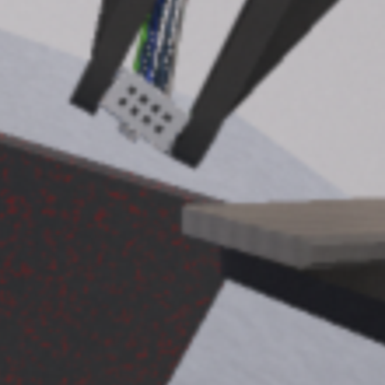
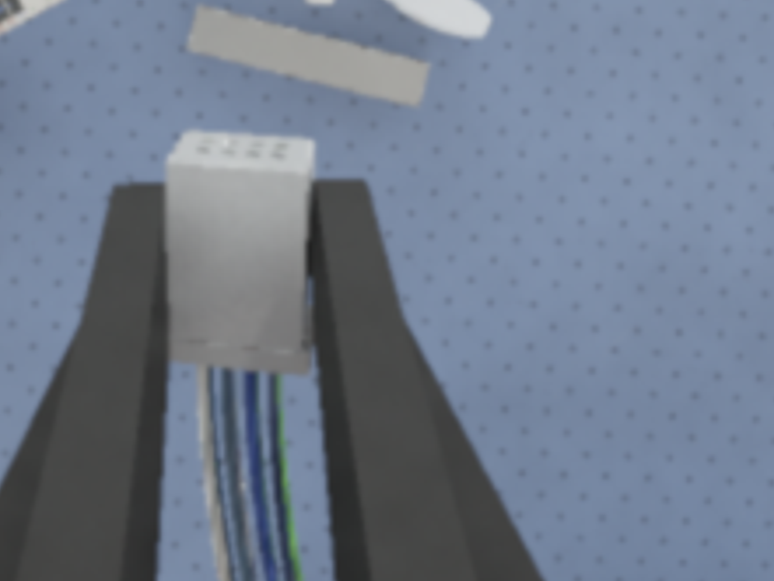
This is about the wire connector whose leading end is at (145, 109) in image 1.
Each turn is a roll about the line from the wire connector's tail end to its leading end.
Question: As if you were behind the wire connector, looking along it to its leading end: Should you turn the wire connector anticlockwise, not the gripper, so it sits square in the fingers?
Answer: No
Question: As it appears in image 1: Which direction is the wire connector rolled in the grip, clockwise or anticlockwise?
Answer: Clockwise
